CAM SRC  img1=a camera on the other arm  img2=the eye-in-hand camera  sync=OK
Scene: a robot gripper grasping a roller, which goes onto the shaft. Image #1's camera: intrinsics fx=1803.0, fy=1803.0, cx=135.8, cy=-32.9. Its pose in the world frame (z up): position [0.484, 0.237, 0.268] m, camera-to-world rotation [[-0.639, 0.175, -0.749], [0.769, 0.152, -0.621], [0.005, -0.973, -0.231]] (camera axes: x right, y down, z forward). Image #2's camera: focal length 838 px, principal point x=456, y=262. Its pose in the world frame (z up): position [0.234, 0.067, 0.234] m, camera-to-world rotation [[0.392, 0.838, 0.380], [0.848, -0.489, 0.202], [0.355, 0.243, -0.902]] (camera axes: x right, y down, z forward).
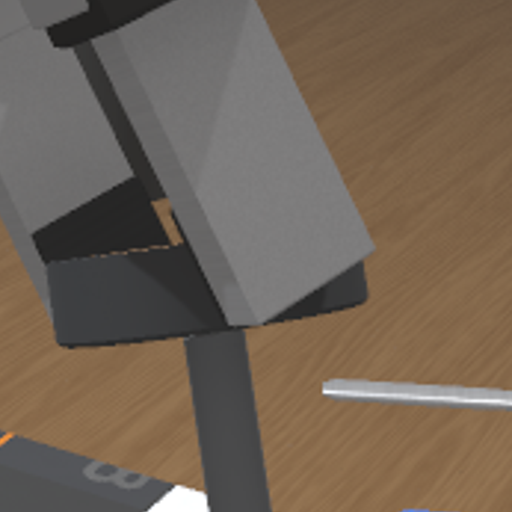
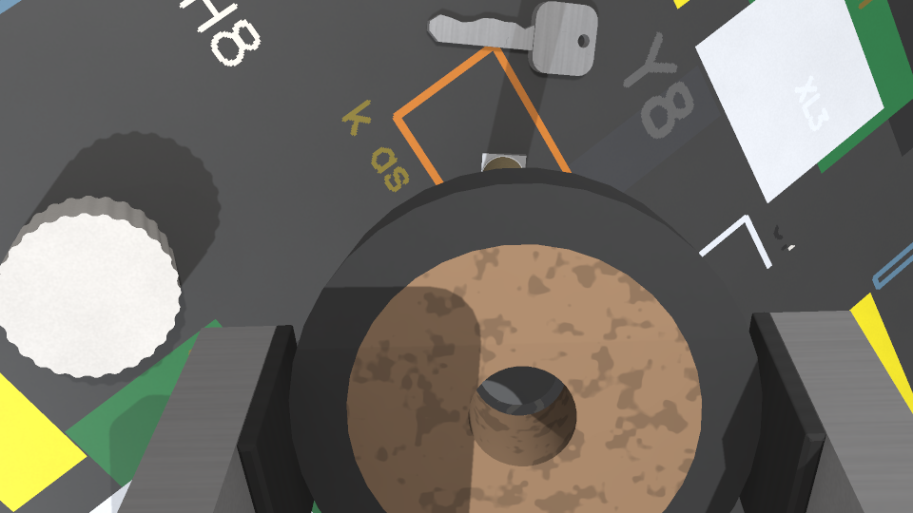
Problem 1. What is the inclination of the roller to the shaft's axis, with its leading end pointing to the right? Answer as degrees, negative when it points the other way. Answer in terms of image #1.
0
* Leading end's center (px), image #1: x=212, y=324
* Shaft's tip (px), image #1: x=213, y=333
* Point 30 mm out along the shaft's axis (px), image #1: x=184, y=134
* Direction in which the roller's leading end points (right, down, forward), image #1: [0.14, 0.98, -0.15]
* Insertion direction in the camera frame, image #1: [0.14, 0.98, -0.14]
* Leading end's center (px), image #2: x=519, y=371
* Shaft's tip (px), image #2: x=517, y=367
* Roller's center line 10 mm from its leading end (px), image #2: x=521, y=406
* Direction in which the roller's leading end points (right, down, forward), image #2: [0.05, -0.24, 0.97]
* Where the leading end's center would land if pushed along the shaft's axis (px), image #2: x=518, y=367
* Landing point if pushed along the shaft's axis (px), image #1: x=214, y=333
